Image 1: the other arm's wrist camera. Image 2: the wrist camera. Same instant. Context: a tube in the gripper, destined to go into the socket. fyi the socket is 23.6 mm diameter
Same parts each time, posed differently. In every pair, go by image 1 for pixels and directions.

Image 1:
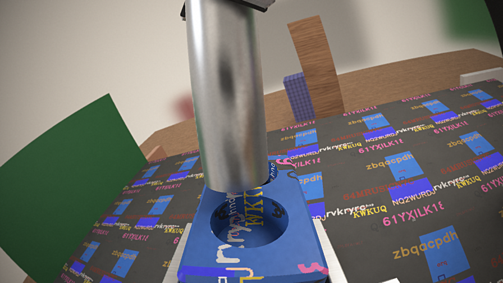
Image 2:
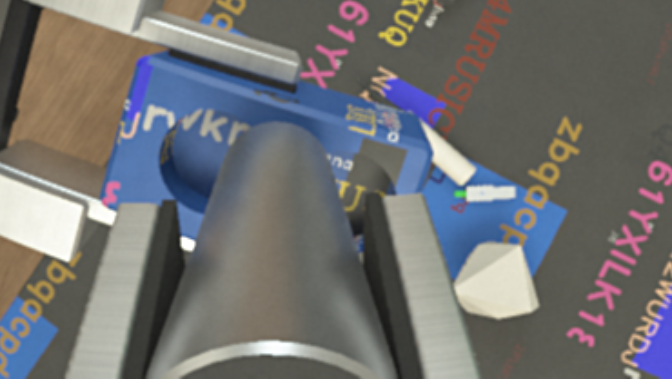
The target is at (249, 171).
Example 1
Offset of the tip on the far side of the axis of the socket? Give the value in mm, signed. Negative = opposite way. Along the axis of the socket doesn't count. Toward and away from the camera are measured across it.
-14.2
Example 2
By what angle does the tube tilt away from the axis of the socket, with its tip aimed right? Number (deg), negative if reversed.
2
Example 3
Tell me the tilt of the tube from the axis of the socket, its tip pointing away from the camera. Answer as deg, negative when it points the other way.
-7
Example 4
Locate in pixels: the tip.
(236, 176)
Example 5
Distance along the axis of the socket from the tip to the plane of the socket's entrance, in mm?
6.4 mm

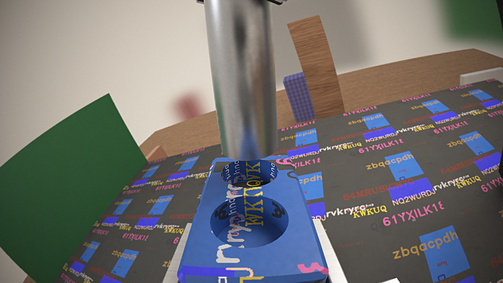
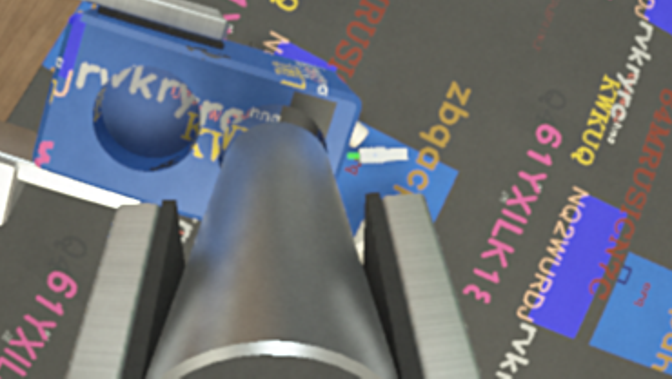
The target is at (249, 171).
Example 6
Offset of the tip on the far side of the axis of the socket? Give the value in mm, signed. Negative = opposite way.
0.1
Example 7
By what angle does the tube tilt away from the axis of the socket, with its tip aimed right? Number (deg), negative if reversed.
2
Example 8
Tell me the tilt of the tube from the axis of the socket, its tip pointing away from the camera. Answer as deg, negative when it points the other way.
4
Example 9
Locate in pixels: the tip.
(249, 146)
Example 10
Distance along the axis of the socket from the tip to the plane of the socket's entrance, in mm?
11.2 mm

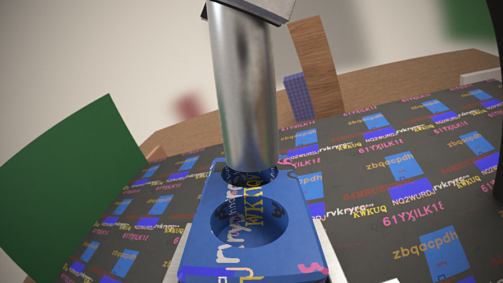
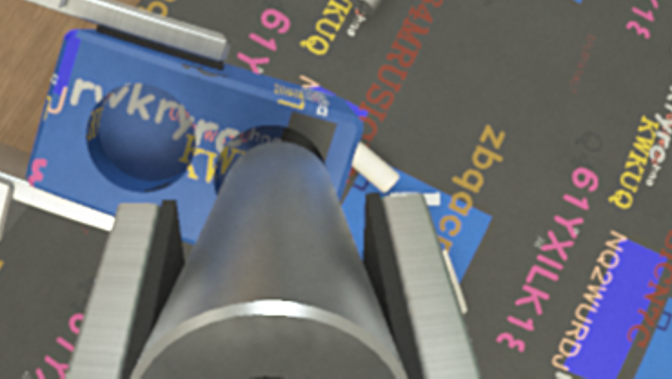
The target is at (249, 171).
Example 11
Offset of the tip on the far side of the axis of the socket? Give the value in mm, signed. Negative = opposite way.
2.1
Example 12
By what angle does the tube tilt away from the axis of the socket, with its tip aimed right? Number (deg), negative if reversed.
3
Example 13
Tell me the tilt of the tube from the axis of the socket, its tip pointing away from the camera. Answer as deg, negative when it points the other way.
1
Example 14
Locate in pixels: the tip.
(252, 158)
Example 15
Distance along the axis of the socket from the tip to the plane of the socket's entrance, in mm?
4.9 mm

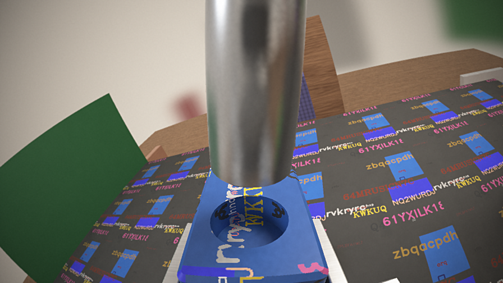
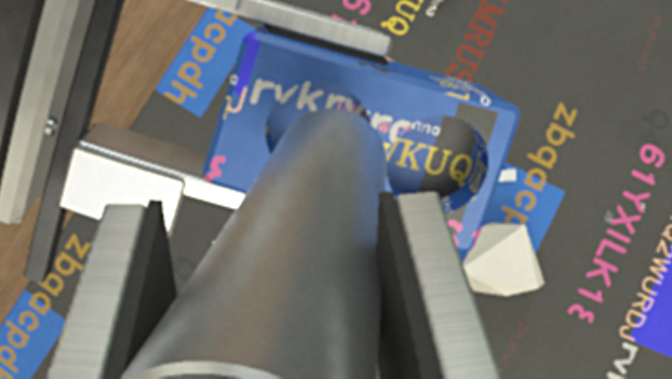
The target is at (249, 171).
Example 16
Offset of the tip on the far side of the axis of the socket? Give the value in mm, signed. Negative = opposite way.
-25.1
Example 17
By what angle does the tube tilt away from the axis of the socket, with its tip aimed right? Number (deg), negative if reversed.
-4
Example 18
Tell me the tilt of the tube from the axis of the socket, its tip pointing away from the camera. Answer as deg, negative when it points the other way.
5
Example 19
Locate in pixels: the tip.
(251, 162)
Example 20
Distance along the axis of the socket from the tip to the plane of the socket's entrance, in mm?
17.3 mm

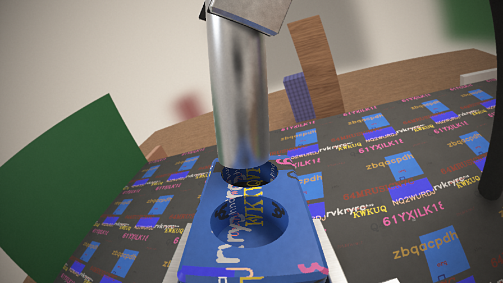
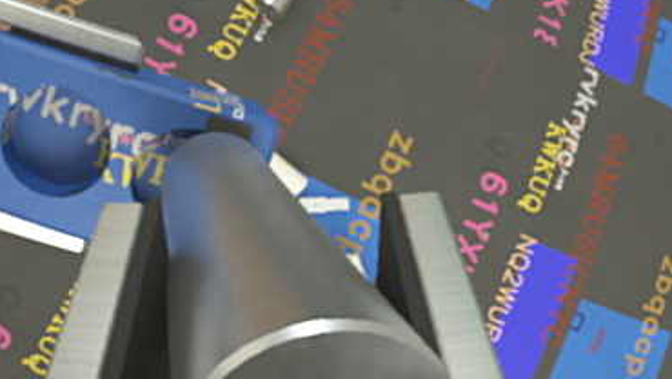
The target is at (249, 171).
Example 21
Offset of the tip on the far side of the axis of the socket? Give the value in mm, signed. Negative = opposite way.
5.3
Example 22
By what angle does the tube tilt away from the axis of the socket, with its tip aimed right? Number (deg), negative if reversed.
1
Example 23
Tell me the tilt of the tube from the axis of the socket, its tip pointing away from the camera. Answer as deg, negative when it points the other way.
-2
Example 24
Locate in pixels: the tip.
(244, 157)
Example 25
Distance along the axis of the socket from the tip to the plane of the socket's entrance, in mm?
4.1 mm
